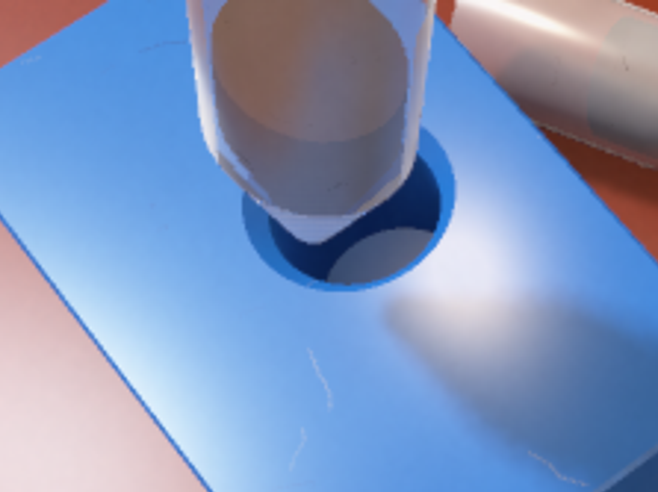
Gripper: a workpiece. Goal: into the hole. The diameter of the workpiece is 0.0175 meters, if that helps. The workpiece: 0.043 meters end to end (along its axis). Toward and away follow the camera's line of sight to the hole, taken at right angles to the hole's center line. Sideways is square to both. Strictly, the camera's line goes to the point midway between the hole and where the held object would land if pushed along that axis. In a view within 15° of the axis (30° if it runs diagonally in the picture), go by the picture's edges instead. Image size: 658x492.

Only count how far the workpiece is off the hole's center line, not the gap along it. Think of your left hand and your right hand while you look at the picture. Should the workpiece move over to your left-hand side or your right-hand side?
It should move over to the right-hand side.
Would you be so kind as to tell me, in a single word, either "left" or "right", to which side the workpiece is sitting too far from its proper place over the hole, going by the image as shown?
left
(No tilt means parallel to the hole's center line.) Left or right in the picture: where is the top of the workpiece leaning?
Right
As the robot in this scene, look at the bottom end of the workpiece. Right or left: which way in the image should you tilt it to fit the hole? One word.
right
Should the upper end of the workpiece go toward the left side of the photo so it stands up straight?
Yes
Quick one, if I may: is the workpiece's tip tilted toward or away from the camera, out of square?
Away
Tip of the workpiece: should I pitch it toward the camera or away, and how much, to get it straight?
Toward, 11°
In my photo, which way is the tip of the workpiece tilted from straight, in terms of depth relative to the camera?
Away from the camera
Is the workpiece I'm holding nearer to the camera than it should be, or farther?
It's nearer than it should be.
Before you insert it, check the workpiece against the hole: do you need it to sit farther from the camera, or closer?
Farther
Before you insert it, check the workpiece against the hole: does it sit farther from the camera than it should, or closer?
Closer
